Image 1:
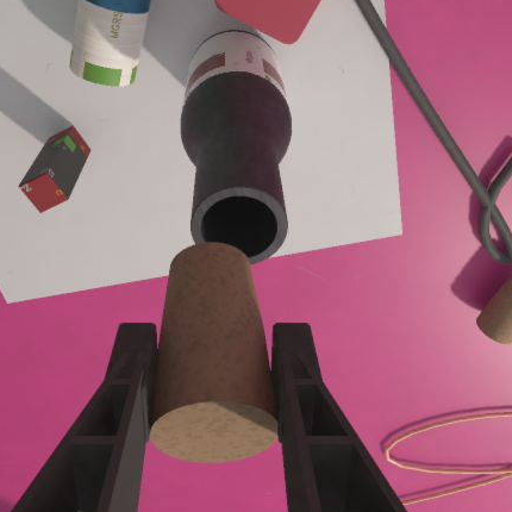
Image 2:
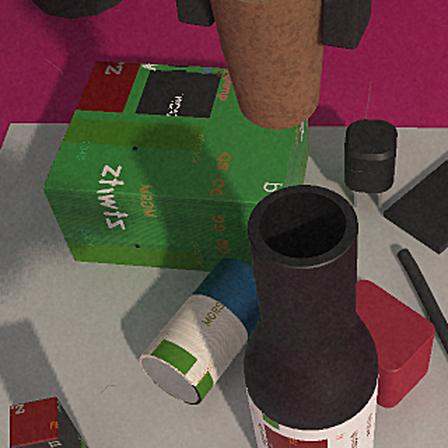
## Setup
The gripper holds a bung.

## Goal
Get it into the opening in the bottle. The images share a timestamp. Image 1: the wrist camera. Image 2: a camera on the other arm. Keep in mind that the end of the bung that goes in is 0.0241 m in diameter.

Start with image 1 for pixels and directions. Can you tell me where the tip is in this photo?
(210, 270)
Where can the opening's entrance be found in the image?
(239, 228)
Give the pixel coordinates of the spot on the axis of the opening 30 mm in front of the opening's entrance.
(241, 292)
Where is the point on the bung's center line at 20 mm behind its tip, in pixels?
(212, 337)
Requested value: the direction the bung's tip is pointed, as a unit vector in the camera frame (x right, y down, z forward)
[-0.04, -0.65, 0.76]
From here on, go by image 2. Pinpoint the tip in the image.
(278, 96)
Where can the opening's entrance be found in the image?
(302, 224)
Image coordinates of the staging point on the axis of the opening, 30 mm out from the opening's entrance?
(297, 143)
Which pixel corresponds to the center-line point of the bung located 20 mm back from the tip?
(272, 37)
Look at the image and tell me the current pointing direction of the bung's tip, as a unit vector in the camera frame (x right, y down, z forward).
[0.03, 0.39, 0.92]
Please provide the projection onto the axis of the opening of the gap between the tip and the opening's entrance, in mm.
34.2
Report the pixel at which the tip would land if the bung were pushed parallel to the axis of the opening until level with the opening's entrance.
(286, 191)
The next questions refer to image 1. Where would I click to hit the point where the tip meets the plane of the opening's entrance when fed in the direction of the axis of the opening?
(213, 199)
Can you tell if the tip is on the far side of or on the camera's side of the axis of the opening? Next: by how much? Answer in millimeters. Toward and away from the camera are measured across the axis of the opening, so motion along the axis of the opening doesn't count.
11.0 mm to the camera's side
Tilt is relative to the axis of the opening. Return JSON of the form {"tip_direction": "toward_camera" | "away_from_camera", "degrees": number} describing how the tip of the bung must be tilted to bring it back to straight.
{"tip_direction": "away_from_camera", "degrees": 10}
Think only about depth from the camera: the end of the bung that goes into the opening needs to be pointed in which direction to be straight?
Away from the camera
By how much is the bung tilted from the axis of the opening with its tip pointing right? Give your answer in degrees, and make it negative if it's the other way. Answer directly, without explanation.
-3
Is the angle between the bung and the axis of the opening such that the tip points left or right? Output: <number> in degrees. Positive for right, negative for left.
-3
